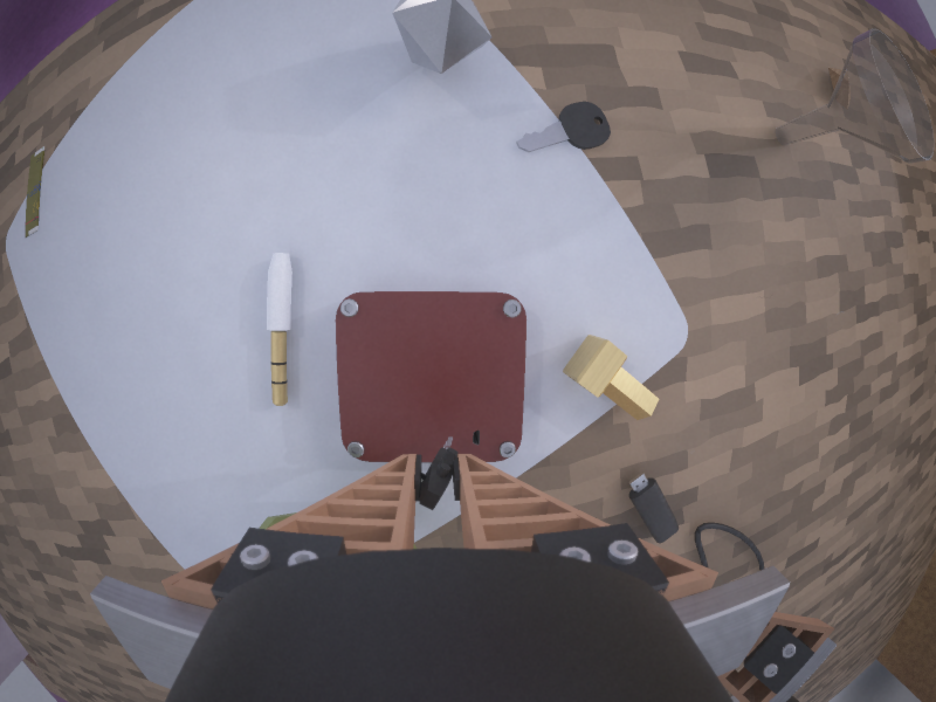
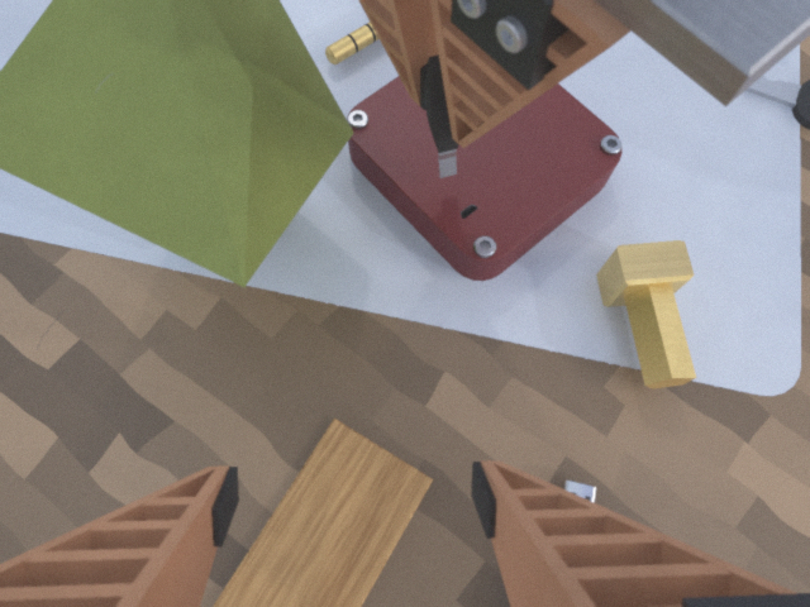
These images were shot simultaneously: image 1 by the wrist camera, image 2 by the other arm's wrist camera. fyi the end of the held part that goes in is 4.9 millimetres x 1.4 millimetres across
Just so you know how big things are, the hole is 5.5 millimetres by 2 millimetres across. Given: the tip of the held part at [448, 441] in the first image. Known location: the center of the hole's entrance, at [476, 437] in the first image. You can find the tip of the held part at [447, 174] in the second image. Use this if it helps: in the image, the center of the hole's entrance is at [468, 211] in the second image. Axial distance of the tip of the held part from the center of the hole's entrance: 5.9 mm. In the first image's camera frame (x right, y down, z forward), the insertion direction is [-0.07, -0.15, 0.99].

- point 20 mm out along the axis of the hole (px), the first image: [481, 460]
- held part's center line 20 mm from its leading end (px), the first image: [440, 466]
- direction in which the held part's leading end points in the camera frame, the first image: [0.07, -0.16, 0.98]
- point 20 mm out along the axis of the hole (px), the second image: [476, 172]
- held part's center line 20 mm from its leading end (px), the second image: [445, 124]
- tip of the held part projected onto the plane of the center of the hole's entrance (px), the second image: [446, 185]
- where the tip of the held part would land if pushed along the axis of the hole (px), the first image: [448, 435]
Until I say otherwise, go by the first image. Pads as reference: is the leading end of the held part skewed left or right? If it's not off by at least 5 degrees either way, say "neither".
right
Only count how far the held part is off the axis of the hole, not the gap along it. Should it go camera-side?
No.
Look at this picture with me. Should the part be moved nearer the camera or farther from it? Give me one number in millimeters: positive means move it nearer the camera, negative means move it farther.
-2.3 mm
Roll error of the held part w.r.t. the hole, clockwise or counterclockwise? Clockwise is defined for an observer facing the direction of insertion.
clockwise
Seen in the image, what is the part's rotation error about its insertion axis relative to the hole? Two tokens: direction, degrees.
clockwise 27.0
